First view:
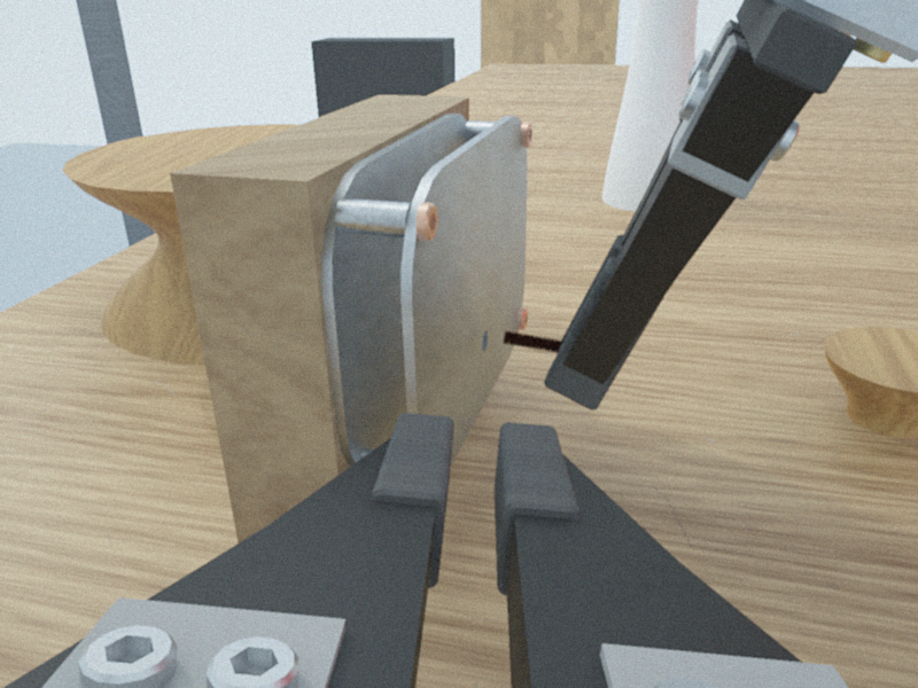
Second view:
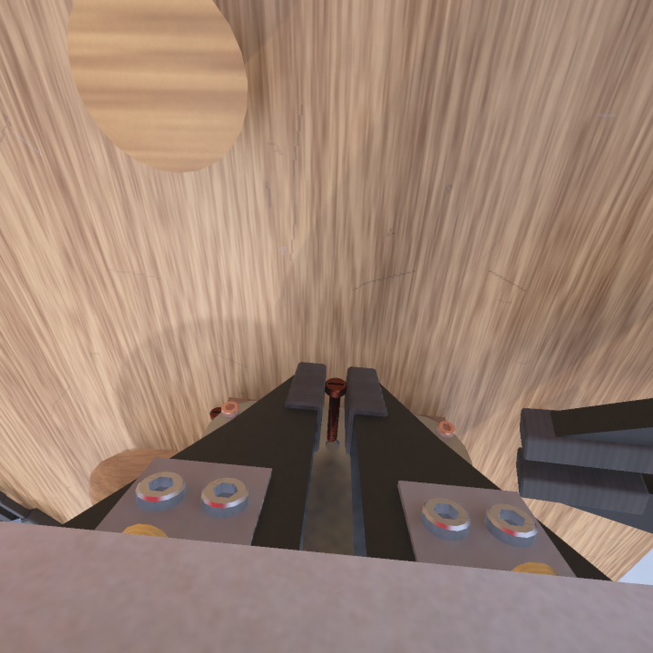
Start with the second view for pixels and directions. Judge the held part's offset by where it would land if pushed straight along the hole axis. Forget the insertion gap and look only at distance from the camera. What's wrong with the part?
Too close to the camera.
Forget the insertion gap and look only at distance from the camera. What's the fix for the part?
Move it away from the camera.
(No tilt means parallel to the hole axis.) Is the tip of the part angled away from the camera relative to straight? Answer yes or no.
no
